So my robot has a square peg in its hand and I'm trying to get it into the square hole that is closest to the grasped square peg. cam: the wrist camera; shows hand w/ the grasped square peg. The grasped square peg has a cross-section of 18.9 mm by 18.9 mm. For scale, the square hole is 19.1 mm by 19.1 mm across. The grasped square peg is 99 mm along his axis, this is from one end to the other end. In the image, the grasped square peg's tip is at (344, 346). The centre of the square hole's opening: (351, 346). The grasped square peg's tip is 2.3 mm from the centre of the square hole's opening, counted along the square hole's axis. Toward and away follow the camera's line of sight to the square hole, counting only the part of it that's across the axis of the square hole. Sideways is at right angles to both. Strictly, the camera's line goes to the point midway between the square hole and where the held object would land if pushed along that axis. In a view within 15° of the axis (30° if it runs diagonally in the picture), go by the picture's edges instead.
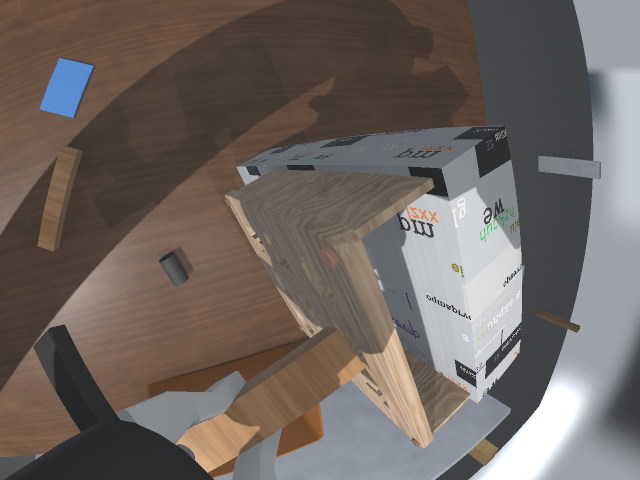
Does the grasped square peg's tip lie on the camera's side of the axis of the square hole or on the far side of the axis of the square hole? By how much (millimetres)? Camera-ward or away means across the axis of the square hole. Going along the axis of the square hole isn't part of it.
Unclear from this view: probably between 8.0 mm to the camera's side and 2.0 mm to the far side. I'd look again from closer, or from another side.
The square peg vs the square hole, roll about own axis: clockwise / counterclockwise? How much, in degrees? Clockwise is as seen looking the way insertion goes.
29° counterclockwise
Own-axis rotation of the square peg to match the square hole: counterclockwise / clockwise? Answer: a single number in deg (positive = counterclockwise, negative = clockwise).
-29
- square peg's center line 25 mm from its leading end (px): (294, 382)
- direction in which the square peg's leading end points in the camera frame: [0.80, -0.52, 0.30]
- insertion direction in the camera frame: [0.80, -0.52, 0.30]
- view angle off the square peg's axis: 80°
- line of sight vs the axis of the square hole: 80°
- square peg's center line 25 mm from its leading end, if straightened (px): (294, 382)
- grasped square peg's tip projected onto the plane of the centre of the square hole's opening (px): (349, 342)
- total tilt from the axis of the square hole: 0°
